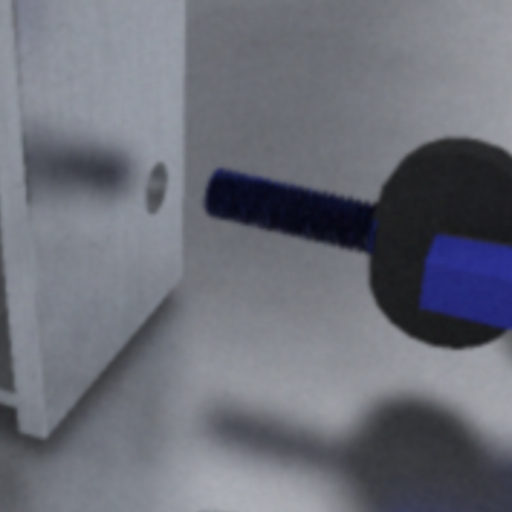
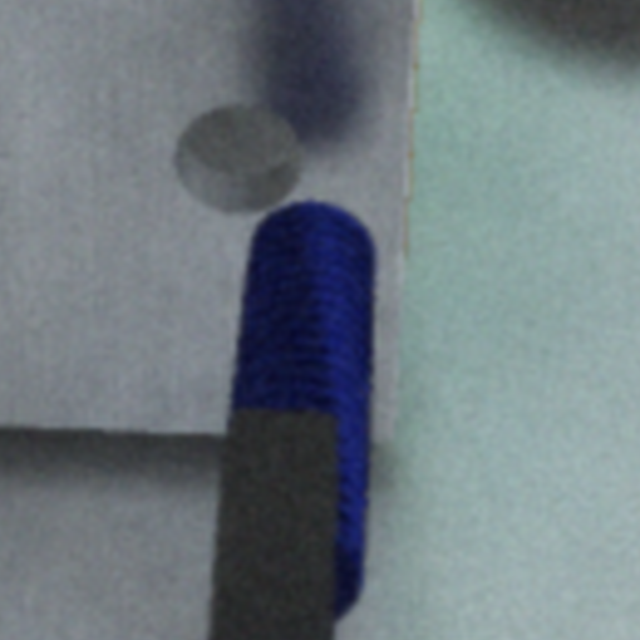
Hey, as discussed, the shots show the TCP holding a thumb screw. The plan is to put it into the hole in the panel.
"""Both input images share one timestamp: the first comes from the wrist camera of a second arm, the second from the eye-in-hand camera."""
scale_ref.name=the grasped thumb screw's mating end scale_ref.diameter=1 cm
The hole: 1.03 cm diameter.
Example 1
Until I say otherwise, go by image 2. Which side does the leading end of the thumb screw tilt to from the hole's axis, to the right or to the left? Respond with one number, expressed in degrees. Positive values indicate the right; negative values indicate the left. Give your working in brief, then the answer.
Leading end at (312,251)
30 mm back along its center line: (290,541)
If it were straight, that would be at (315,536)
The difference has a component of 25.0 px to the left
At about 15.55 px/mm, that's 25.0 / 15.55 = 1.6 mm
Its rear end leans asin(1.6 / 30) = 3° that way, so its leading end points to the right
=> 3
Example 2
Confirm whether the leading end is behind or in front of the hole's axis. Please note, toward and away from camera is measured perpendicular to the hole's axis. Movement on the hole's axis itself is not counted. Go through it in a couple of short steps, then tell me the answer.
Image 2: leading end at (312,251), hole at (239,160)
Image 1: leading end at (214,191), hole at (156,188)
Let g be the gap along the axis, d the offset away from image 2's camera, and s the offset to the right in image 2
s ≈ 5.8 mm
In image 2 it looks 6.5 mm out along the axis: 0.56 g + 0.83 d - 0.02 s = 6.5
In image 1 it looks 11.0 mm out along the axis: 0.93 g + 0.18 d + 0.32 s = 11.0
Solving: g = 9.5 mm, d = 1.5 mm
=> behind
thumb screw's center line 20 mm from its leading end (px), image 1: (312,214)
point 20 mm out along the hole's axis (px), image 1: (255,207)
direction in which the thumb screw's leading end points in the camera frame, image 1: [-0.88, -0.26, 0.40]
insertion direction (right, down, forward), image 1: [-0.90, -0.22, 0.37]
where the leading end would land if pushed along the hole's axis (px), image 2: (311,178)
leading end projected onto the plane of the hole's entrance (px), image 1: (168,183)
